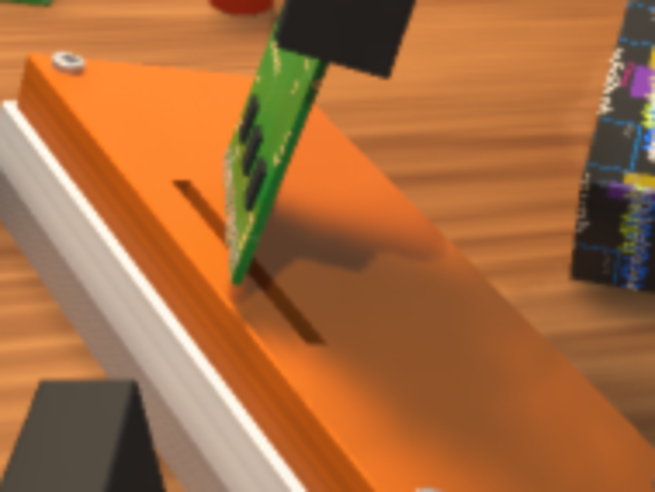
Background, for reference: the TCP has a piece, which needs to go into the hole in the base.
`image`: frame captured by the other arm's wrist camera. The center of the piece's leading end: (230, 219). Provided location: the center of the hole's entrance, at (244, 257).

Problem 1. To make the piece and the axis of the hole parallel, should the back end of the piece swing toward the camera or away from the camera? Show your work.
If it were straight, the piece would be seen about 65° from end-on
It's seen about 69° from end-on
Its back end leans 69 - 65 = 4° away from the camera, so its leading end points toward the camera
So: toward

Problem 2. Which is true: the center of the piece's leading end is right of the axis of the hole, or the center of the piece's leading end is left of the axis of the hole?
left

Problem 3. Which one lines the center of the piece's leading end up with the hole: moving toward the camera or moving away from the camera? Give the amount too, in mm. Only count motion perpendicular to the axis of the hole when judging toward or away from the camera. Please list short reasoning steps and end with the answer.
Leading end at (230, 219), hole at (244, 257)
Gap along the axis ≈ 3.5 mm
Pushed straight in, it lands at (225, 238)
Its miss has a component of 13.2 px away from the camera
Scale that way ≈ 2.67 px/mm
Offset = 13.2 / 2.67 = 4.9 mm
So: toward, 4.9 mm

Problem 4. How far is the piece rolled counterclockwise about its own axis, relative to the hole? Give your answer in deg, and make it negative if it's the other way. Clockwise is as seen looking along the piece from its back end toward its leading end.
-24

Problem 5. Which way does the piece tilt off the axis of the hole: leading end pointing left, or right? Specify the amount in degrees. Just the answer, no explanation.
left, 5°

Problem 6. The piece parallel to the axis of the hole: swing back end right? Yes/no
no

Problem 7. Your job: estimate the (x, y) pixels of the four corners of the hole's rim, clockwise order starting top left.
(169, 179), (189, 180), (328, 345), (307, 345)

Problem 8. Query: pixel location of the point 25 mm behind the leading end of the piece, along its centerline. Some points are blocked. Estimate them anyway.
(285, 80)

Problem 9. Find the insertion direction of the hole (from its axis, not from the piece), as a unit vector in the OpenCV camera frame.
[-0.34, 0.83, 0.45]

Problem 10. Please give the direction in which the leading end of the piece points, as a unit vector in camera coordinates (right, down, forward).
[-0.42, 0.83, 0.38]

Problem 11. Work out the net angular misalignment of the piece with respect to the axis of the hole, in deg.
6°
